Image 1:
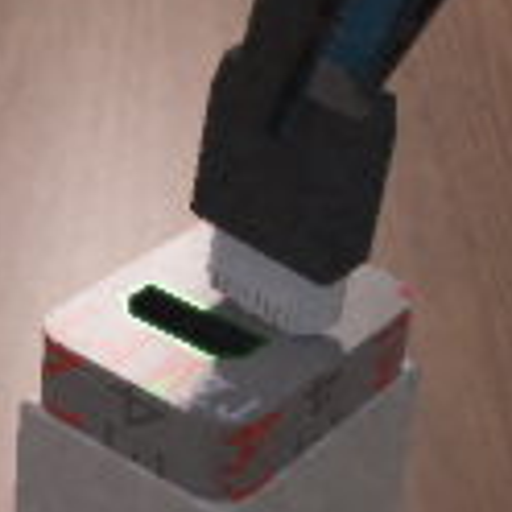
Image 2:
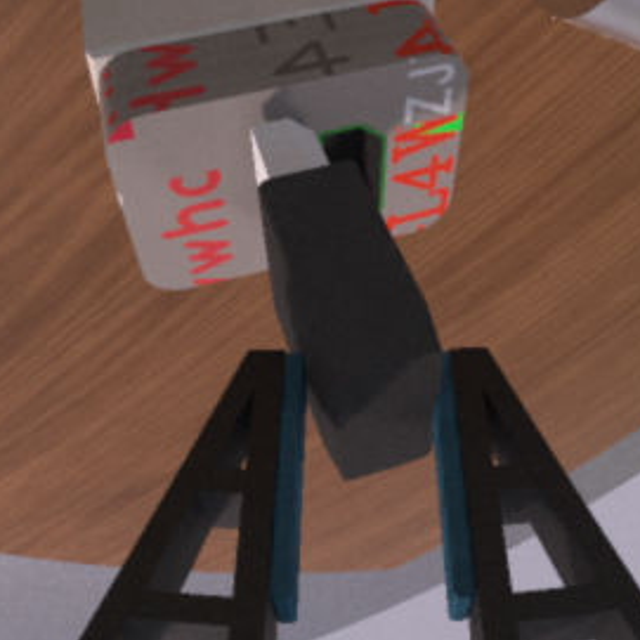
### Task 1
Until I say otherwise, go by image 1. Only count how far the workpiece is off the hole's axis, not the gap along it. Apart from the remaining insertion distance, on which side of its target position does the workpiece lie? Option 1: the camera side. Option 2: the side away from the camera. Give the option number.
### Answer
2

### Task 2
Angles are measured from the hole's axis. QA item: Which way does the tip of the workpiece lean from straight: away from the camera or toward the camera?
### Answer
The tip leans 3° away from the camera.

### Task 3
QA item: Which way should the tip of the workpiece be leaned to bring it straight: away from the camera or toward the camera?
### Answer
The tip should be leaned 3° toward the camera.

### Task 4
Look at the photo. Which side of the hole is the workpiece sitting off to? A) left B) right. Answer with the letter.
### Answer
B

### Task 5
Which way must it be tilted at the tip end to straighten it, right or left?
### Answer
right

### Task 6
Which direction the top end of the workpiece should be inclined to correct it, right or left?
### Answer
It should be inclined to the left.

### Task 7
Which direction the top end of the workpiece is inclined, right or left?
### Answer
It is inclined to the right.
